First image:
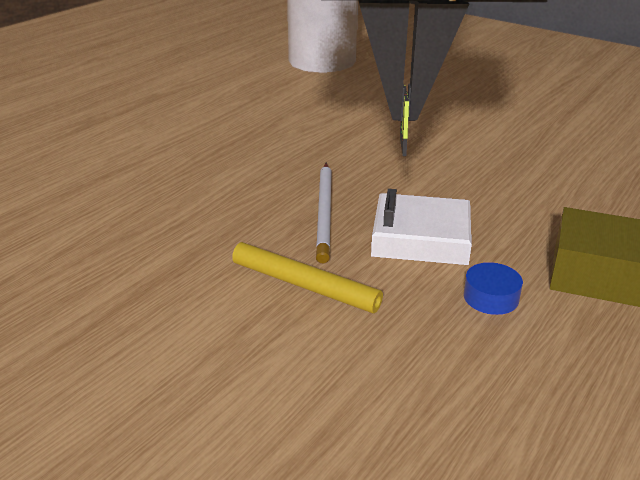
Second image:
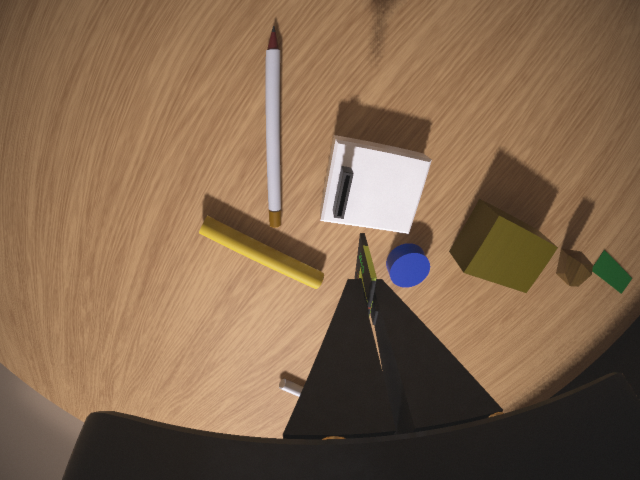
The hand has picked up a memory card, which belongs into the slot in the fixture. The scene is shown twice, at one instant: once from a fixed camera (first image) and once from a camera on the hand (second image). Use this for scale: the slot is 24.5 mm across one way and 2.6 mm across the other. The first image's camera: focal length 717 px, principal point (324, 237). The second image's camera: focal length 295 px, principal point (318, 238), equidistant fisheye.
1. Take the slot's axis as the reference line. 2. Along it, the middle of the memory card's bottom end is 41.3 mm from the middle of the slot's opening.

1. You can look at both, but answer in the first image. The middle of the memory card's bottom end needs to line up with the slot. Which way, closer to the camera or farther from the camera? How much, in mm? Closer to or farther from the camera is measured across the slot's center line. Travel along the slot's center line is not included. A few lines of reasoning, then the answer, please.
The first image: leading end at (403, 147), slot at (390, 199)
The second image: leading end at (359, 256), slot at (343, 196)
Let g be the gap along the axis, d the offset away from the first image's camera, and s the offset to the right in the first image
s ≈ 5.2 mm
In the first image it looks 29.9 mm out along the axis: 0.87 g + 0.5 d = 29.9
In the second image it looks 27.5 mm out along the axis: 0.38 g - 0.85 d + 0.36 s = 27.5
Solving: g = 41.1 mm, d = -11.8 mm
So: farther, 11.8 mm

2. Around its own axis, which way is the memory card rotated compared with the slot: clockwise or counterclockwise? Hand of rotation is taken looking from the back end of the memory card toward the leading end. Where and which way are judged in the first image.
counterclockwise

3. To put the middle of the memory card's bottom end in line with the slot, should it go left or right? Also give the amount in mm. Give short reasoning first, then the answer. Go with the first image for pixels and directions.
Leading end at (403, 147), slot at (390, 199)
Gap along the axis ≈ 41.3 mm
Pushed straight in, it lands at (398, 209)
Its miss has a component of 8.6 px right
Scale that way ≈ 1.66 px/mm
Offset = 8.6 / 1.66 = 5.2 mm
So: left, 5.2 mm

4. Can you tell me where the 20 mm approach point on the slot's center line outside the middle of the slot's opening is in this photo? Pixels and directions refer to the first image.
(392, 170)

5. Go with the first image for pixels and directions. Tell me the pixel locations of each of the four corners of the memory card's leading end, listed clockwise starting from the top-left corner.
(399, 138), (403, 138), (406, 156), (402, 156)

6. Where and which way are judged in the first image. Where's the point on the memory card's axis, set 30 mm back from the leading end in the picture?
(405, 96)

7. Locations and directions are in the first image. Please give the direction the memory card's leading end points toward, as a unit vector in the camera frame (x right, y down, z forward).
[0.02, 0.84, 0.53]

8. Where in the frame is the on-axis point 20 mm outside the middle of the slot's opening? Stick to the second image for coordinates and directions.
(347, 211)

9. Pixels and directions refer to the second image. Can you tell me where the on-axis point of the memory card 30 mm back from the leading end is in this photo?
(368, 301)

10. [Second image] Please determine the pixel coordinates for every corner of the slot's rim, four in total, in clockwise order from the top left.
(345, 174), (350, 175), (341, 216), (337, 215)

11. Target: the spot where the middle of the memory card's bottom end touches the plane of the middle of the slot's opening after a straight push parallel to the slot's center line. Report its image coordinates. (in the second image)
(349, 216)
